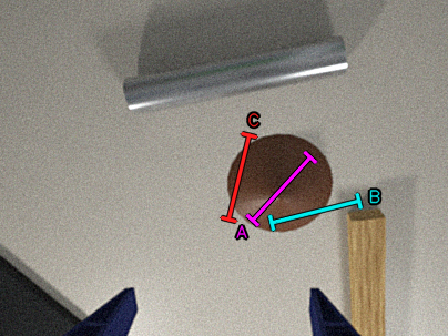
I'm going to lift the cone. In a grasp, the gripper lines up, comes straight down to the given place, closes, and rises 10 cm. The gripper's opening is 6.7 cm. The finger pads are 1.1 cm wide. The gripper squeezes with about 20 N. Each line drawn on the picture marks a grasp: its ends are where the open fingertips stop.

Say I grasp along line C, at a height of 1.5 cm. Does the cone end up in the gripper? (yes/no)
no
